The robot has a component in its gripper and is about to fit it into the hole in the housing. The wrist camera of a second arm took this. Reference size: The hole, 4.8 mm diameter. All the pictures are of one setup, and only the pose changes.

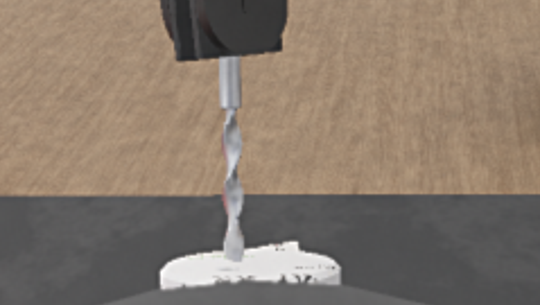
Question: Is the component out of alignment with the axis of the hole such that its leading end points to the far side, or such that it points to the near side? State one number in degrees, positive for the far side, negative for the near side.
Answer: 6
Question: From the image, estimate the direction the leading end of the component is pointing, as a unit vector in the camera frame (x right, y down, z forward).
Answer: [0.01, 0.96, 0.26]

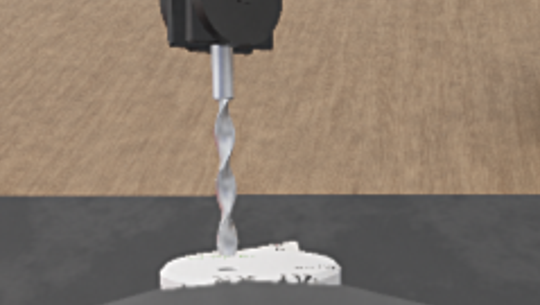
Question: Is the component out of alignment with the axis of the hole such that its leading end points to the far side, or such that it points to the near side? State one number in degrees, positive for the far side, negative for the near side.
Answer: 0
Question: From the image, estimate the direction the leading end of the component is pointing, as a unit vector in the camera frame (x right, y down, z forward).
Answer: [0.02, 0.99, 0.16]

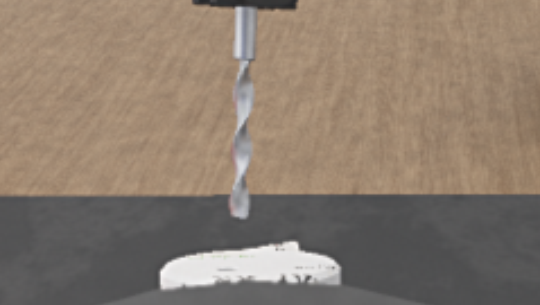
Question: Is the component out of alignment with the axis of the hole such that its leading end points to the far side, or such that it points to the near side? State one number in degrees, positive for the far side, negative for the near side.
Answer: 5
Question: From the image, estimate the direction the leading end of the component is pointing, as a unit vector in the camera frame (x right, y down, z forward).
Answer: [-0.04, 0.97, 0.24]

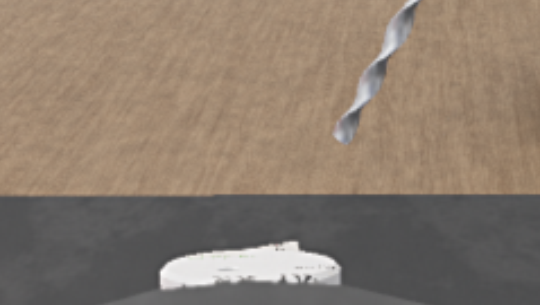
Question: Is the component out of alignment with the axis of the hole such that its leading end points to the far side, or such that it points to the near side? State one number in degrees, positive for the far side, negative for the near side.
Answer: 19
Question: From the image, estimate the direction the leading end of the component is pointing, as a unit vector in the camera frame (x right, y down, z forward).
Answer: [-0.41, 0.80, 0.45]

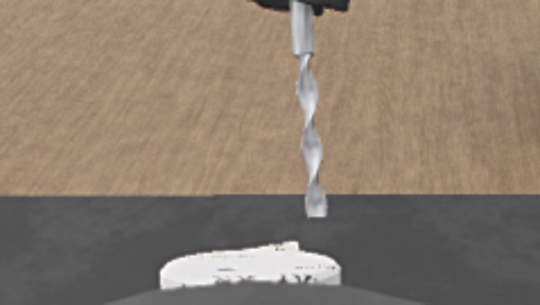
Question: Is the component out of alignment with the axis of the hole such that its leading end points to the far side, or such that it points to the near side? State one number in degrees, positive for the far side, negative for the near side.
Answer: -6
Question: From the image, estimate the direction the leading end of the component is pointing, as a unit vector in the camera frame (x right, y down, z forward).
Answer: [0.08, 1.00, 0.04]

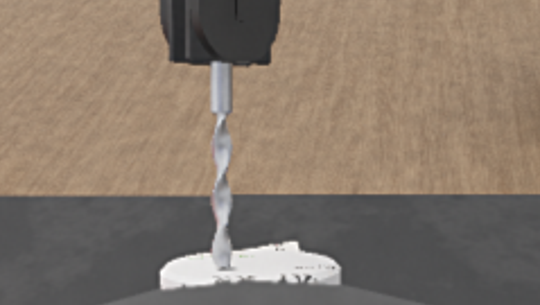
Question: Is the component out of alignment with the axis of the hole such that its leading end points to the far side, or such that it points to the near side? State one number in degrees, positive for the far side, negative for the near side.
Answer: 0
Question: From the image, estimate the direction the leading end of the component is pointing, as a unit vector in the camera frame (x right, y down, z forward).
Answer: [-0.01, 0.99, 0.15]

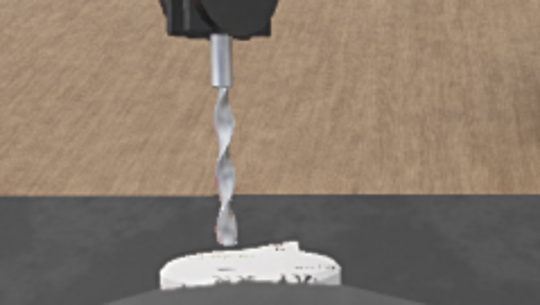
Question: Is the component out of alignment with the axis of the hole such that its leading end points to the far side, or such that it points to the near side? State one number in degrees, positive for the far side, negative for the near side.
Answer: 0
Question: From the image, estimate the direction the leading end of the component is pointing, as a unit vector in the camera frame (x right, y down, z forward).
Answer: [0.02, 0.99, 0.16]
